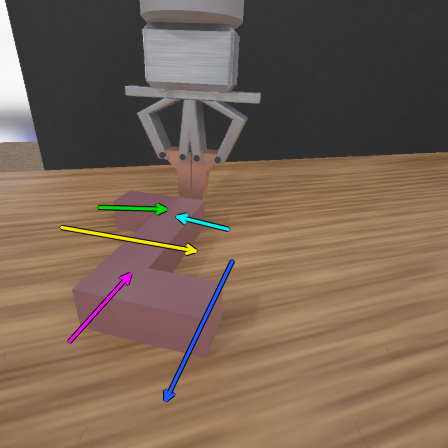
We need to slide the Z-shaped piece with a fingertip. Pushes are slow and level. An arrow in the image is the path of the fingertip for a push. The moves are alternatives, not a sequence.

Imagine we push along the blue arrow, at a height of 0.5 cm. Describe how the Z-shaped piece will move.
It slides, and turns clockwise by about 20° (seen from above).

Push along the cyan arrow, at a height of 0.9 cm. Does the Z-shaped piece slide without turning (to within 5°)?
No.
